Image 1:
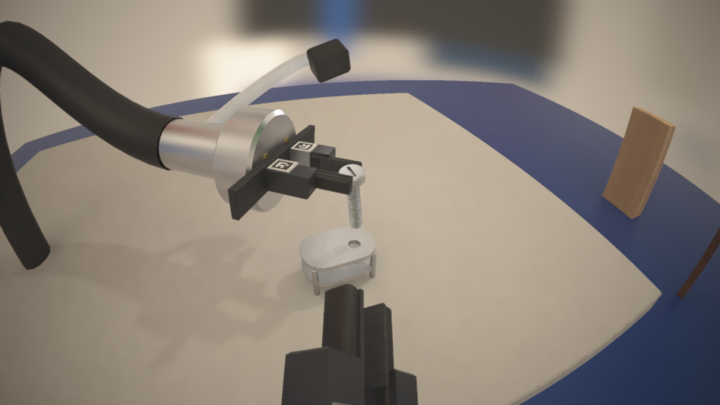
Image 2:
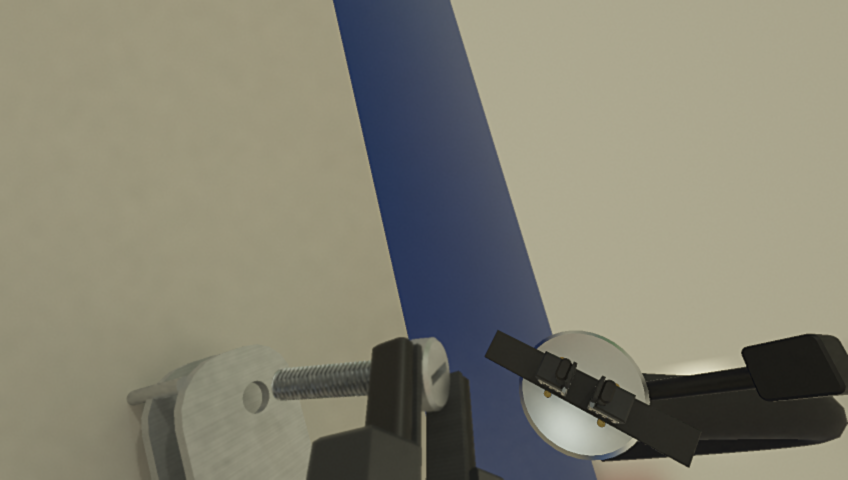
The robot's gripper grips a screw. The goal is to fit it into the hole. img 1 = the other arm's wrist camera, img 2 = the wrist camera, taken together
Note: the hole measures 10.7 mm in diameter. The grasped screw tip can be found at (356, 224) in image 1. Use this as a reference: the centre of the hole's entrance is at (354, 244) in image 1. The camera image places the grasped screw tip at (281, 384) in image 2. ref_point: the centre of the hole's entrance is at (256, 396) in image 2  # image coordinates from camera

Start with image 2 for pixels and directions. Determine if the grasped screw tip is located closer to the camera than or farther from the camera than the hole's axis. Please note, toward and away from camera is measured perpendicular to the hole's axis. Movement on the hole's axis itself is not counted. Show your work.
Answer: Image 2: tip at (281, 384), hole at (256, 396)
Image 1: tip at (356, 224), hole at (354, 244)
Let g be the gap along the axis, d the offset away from image 2's camera, and s the offset downward in image 2
s ≈ -2.3 mm
In image 2 it looks 7.4 mm out along the axis: 0.61 g + 0.79 d + 0.01 s = 7.4
In image 1 it looks 15.7 mm out along the axis: 0.75 g - 0.65 d - 0.14 s = 15.7
Solving: g = 17.2 mm, d = -3.9 mm
=> closer

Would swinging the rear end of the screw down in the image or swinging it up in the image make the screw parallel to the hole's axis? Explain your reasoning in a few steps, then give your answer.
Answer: Tip at (281, 384)
50 mm back along its center line: (426, 373)
If it were straight, that would be at (411, 355)
The difference has a component of 21.0 px down in the image
At about 3.89 px/mm, that's 21.0 / 3.89 = 5.4 mm
Its rear end leans asin(5.4 / 50) = 6° that way, so its tip points up in the image
=> up

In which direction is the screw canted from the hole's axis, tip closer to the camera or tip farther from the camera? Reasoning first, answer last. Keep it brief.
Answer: Tip at (281, 384)
50 mm back along its center line: (426, 373)
If it were straight, that would be at (411, 355)
The difference has a component of 13.3 px farther from the camera
At about 1.93 px/mm, that's 13.3 / 1.93 = 6.9 mm
Its rear end leans asin(6.9 / 50) = 8° that way, so its tip points closer to the camera
=> closer

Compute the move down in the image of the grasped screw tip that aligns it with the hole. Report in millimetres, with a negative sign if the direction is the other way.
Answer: 2.3
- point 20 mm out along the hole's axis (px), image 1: (354, 225)
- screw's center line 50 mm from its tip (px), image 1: (351, 175)
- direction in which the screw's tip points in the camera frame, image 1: [0.05, 0.73, 0.68]
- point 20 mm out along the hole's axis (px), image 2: (297, 388)
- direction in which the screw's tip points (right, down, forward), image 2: [-0.92, 0.18, 0.34]
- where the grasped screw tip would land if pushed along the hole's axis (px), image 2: (246, 391)
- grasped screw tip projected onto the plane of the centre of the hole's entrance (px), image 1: (356, 240)
